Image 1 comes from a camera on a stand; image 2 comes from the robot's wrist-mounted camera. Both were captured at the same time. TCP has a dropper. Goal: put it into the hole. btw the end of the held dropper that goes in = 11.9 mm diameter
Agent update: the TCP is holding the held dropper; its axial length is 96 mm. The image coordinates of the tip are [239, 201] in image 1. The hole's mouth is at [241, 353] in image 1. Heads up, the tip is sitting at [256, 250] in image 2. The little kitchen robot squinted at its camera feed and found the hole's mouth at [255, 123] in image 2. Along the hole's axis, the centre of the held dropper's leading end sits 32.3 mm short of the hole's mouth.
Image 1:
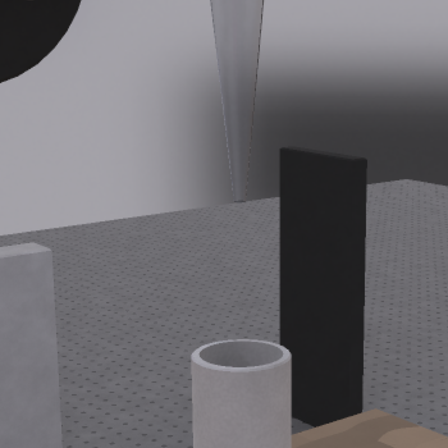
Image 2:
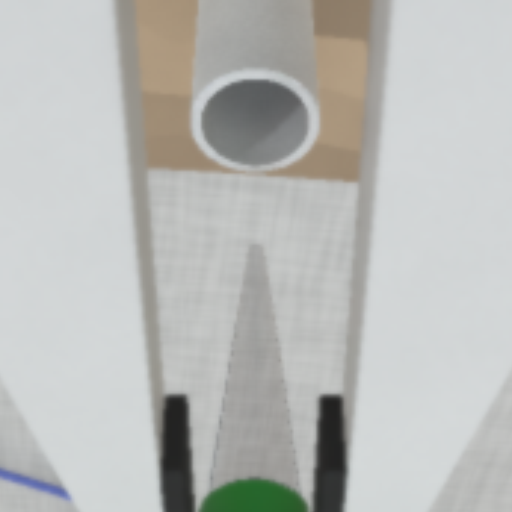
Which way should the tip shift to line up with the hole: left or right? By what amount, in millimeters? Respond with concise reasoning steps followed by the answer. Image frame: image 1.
Tip at [239, 201], hole at [241, 353]
Gap along the axis ≈ 32.3 mm
Pushed straight in, it lands at [241, 353]
Its miss has a component of 0.1 px right
Scale that way ≈ 4.76 px/mm
Offset = 0.1 / 4.76 = 0.0 mm
So: 0.0 mm
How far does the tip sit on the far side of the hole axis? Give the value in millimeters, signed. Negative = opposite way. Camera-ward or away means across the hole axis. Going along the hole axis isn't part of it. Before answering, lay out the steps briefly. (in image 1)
Image 1: tip at [239, 201], hole at [241, 353]
Image 2: tip at [256, 250], hole at [255, 123]
Let g be the gap along the axis, d the offset away from image 1's camera, and s the offset to the right in image 1
s ≈ 0.0 mm
In image 1 it looks 30.8 mm out along the axis: 0.95 g + 0.31 d = 30.8
In image 2 it looks 18.4 mm out along the axis: 0.57 g - 0.61 d + 0.55 s = 18.4
Solving: g = 32.4 mm, d = 0.1 mm
So: 0.1
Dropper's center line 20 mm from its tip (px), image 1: [238, 102]
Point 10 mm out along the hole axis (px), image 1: [240, 307]
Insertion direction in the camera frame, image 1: [0.00, 0.97, 0.25]
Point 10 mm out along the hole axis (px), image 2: [255, 159]
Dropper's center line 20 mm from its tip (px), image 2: [255, 348]
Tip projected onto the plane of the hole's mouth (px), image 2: [256, 122]
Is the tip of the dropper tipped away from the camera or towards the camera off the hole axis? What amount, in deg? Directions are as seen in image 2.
0°
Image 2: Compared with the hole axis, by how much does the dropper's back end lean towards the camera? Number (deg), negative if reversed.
0
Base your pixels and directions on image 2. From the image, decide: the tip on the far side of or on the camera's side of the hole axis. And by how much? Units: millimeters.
0.2 mm to the camera's side
